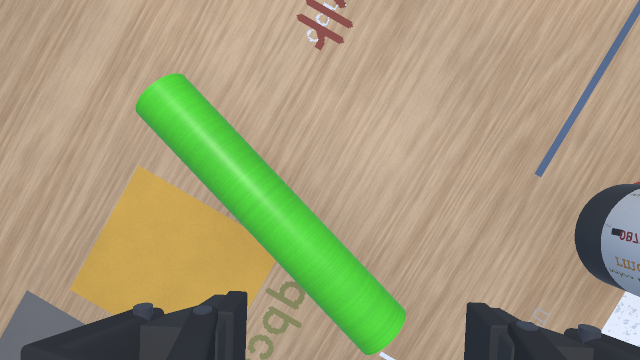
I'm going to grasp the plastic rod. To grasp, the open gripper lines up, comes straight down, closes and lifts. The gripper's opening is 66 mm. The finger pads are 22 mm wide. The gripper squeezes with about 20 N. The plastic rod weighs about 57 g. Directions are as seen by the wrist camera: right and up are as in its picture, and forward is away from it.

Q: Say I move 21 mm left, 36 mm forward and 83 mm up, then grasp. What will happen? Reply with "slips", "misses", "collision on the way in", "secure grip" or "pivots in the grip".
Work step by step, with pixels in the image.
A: Open fingertips: [213, 89] and [375, 94]
Their height above the table: 14 mm
Way in: a finger hits the plastic rod at [177, 109].
Answer: collision on the way in

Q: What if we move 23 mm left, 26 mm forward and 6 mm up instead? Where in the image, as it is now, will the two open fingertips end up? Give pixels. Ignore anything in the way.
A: [201, 287] and [375, 295]

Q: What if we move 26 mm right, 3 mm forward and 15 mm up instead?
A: [330, 277] and [542, 287]
